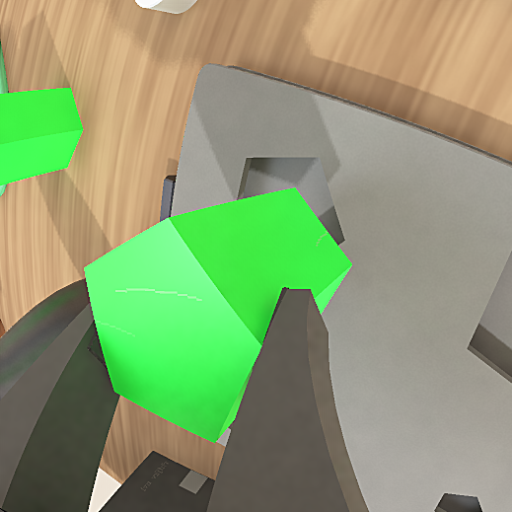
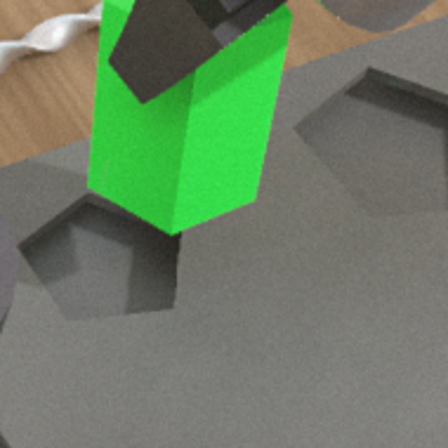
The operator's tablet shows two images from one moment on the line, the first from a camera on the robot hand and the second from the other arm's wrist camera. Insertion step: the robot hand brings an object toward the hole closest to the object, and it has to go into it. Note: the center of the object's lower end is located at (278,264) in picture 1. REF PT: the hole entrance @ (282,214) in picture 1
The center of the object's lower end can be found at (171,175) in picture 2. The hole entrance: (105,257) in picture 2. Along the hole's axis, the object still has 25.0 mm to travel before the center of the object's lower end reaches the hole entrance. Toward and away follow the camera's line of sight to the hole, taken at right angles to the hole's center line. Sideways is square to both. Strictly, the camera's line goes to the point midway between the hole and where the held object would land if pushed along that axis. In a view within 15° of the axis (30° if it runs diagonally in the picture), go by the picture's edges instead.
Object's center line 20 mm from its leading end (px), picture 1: (239,287)
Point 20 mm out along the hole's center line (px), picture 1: (248,231)
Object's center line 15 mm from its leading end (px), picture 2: (178,123)
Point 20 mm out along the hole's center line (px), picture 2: (113,201)
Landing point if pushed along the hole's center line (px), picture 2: (158,247)
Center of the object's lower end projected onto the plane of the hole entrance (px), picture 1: (317,238)
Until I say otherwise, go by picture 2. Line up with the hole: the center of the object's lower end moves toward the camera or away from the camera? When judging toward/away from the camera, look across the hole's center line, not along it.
Toward
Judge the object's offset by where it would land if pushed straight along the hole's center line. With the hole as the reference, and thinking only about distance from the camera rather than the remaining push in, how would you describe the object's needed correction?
Closer to the camera
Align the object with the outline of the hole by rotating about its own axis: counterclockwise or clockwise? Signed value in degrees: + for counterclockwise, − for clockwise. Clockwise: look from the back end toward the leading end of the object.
-22
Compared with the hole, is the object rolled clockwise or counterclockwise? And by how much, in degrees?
22 deg counterclockwise
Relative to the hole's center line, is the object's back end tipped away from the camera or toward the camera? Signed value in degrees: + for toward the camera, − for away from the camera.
-6
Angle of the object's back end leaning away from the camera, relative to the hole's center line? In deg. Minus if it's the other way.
6
